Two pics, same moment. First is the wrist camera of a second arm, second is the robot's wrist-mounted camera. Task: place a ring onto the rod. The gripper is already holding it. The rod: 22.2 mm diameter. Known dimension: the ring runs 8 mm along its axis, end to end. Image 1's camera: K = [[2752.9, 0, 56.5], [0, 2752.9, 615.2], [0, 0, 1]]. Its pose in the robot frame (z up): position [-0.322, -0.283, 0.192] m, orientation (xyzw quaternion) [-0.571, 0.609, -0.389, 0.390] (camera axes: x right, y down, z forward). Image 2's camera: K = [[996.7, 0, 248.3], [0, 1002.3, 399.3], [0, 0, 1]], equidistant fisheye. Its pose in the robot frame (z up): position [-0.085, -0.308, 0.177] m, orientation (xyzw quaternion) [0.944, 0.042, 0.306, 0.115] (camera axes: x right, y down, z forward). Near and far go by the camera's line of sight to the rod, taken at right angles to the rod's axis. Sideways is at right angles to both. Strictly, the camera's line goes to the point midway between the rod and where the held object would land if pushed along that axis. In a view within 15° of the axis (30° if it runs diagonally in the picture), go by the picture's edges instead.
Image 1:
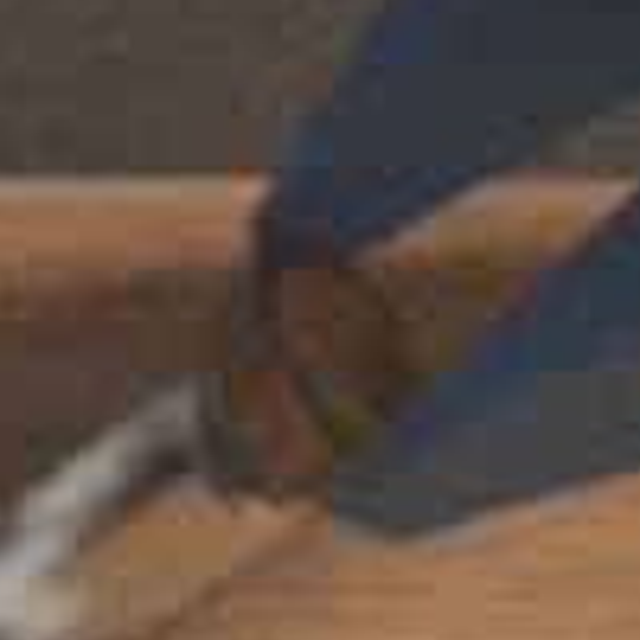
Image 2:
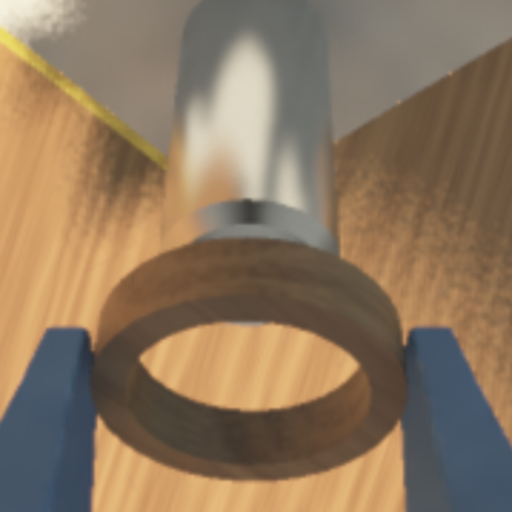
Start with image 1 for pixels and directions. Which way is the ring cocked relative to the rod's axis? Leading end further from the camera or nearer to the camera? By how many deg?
1 deg further
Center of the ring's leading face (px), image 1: (307, 399)
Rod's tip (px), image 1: (247, 443)
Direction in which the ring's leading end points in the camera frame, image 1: [-0.68, 0.48, 0.55]
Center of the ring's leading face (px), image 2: (249, 342)
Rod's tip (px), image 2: (249, 278)
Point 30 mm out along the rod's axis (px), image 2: (244, 501)
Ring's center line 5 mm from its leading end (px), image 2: (248, 378)
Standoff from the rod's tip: 9.5 mm
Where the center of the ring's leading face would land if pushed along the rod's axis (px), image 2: (251, 279)
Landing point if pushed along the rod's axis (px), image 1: (248, 442)
